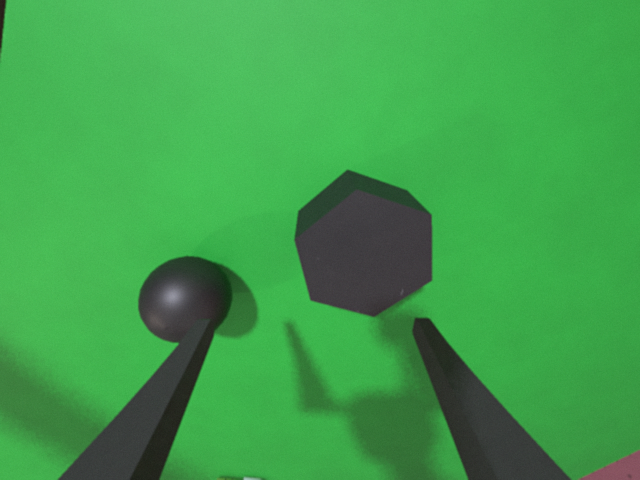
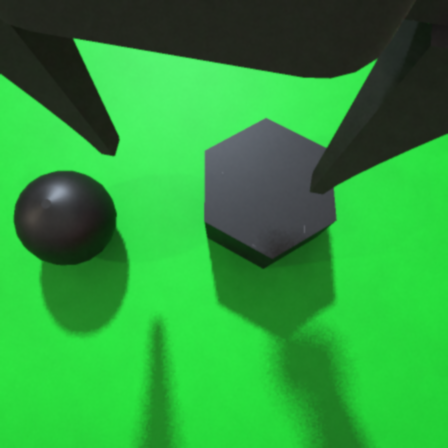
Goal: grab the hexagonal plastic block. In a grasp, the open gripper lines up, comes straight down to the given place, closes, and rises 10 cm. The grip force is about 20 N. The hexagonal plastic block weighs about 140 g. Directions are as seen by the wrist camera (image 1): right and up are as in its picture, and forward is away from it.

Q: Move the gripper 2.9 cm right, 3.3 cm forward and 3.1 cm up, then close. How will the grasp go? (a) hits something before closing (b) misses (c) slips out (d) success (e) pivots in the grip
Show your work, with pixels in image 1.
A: Open fingertips: (290, 249) and (445, 249)
Their height above the table: 3.2 cm
Way in: clear.
The fingers overlap it by 0.8 cm from their tips.
Width at the pads: 7.1 cm
Once gripped, the pads press on it about 10° from head-on.
Weight: about 140 g
Center of mass: (360, 243), 0.3 cm horizontally from the middle of where it's gripped
The pads can hold that.
Answer: d

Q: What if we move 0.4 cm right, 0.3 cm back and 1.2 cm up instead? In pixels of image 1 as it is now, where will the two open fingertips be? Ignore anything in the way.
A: (220, 299) and (426, 297)

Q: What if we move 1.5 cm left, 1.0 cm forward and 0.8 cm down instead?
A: (188, 335) and (373, 334)

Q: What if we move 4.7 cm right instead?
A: (325, 326) and (523, 324)

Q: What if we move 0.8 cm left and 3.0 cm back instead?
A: (149, 355) and (418, 352)
